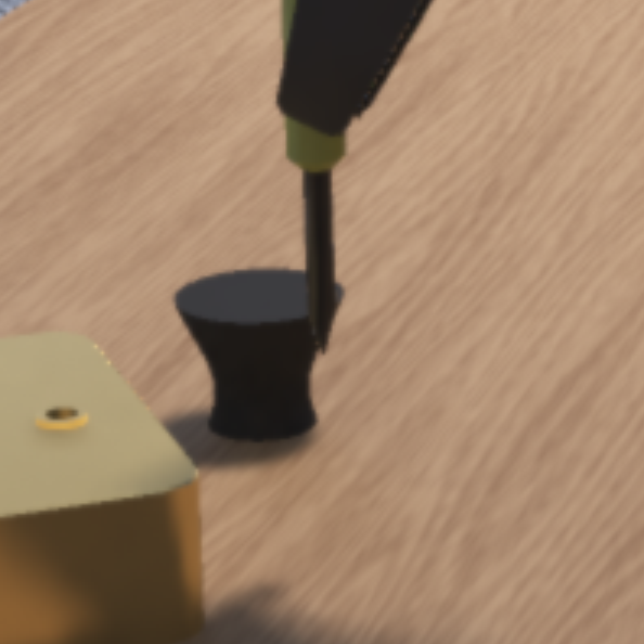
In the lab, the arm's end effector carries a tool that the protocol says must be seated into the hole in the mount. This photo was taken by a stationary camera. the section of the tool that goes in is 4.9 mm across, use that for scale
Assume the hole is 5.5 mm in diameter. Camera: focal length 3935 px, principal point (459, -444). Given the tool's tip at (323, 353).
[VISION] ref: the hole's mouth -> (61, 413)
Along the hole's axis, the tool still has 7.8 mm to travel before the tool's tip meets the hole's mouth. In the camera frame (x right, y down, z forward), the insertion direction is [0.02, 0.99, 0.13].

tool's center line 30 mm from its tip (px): (317, 180)
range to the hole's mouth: 67.5 cm
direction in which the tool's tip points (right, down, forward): [0.03, 0.99, 0.15]
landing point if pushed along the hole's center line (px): (324, 398)
